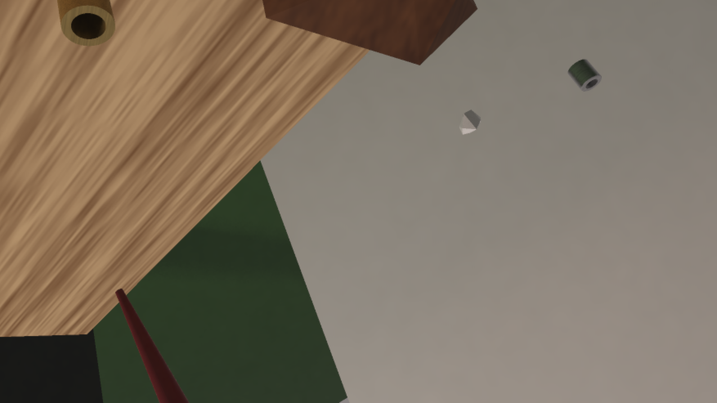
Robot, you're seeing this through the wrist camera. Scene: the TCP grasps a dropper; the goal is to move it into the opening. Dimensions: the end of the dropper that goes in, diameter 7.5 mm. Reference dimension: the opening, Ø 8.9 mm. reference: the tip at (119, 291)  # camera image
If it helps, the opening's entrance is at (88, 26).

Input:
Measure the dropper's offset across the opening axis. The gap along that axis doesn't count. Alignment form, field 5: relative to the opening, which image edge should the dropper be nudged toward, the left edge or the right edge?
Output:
Right edge

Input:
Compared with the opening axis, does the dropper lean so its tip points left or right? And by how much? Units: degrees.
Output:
left, 14°
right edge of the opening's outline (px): (105, 25)
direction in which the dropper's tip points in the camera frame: [-0.56, -0.69, 0.45]
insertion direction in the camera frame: [-0.35, -0.78, 0.52]
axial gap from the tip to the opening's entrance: 80 mm
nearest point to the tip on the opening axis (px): (138, 286)
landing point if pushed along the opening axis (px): (74, 27)
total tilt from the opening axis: 14°
